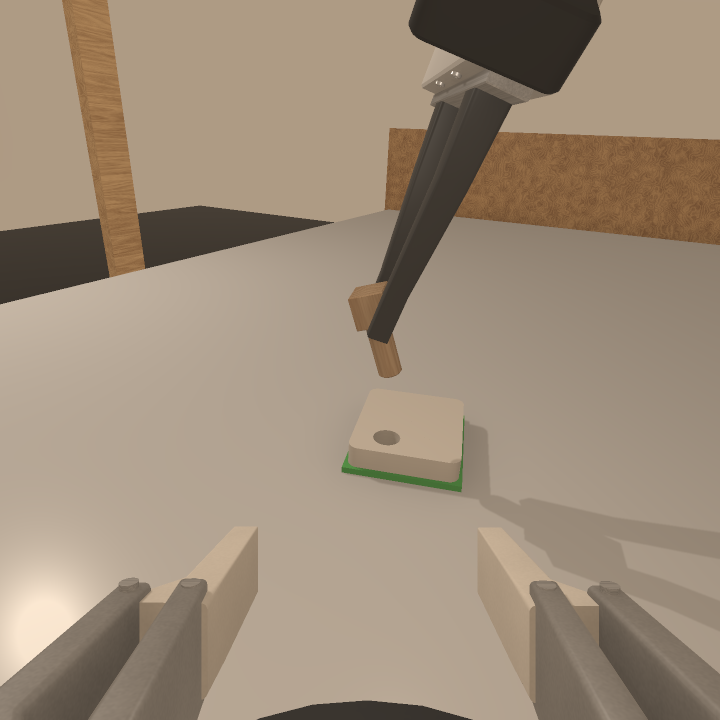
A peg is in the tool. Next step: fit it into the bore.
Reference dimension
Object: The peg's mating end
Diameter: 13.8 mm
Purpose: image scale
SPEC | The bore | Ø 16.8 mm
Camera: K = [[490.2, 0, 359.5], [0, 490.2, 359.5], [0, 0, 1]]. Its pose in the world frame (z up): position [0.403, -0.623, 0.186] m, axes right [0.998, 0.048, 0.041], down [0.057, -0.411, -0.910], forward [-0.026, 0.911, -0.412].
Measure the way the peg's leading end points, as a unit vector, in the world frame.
[0.30, 0.02, -0.95]

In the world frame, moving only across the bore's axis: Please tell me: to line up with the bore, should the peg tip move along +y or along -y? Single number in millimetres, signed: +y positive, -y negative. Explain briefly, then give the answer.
Move right ≈ 0.6 mm, along [1.00, -0.04, 0.00]
Move to the far side ≈ 1.2 mm, along [0.04, 1.00, 0.00]
y: 0.6 × -0.04 + 1.2 × 1.0 = 1.2 mm
Answer: 1.2

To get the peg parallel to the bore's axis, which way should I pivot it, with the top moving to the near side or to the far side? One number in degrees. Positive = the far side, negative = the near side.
2

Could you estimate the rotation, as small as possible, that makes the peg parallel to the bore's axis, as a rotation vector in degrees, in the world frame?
[-1, 17, 0]

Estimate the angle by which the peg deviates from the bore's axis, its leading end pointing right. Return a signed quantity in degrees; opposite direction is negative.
17

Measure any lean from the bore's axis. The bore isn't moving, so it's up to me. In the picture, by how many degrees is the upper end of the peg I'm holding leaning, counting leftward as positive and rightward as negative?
17°
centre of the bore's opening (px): (386, 437)
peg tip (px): (390, 372)
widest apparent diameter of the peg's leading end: 21 px
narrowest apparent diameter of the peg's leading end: 9 px
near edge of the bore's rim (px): (386, 445)
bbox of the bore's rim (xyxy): [373, 430, 400, 445]
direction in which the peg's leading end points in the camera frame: [0.26, 0.88, 0.40]
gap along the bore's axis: 45.1 mm
